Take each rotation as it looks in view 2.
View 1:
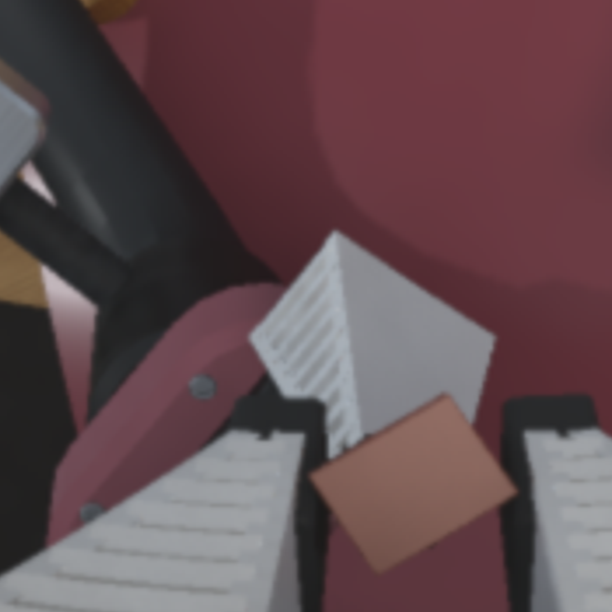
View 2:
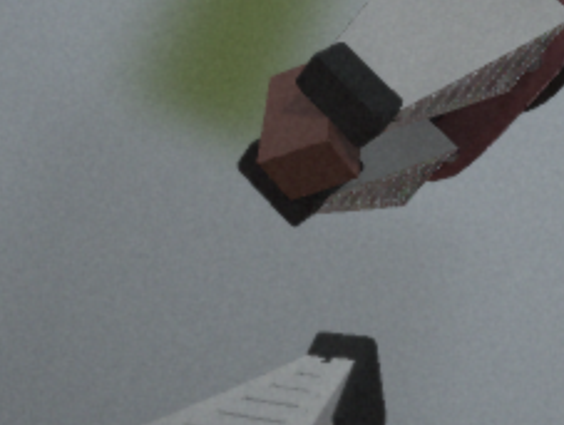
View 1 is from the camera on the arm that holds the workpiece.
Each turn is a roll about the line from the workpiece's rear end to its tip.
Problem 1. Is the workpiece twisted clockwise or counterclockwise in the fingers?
clockwise
